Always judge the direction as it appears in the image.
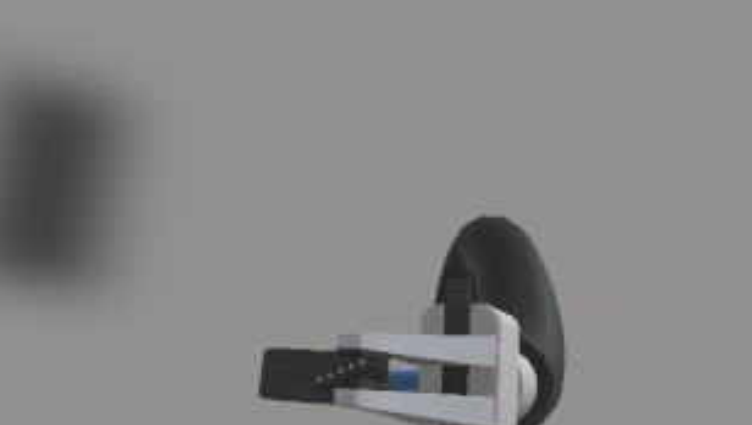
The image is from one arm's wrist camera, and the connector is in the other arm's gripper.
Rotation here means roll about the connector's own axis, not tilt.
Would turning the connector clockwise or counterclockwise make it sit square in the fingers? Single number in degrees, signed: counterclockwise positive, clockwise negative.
-25

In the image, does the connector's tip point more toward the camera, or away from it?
Toward
